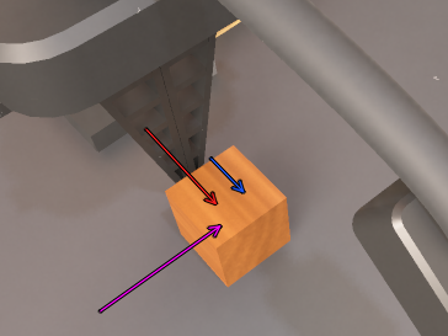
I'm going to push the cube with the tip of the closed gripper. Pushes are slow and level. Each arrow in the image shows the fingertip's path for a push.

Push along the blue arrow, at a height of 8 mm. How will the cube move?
It slides, and turns clockwise by about 5° (seen from above).
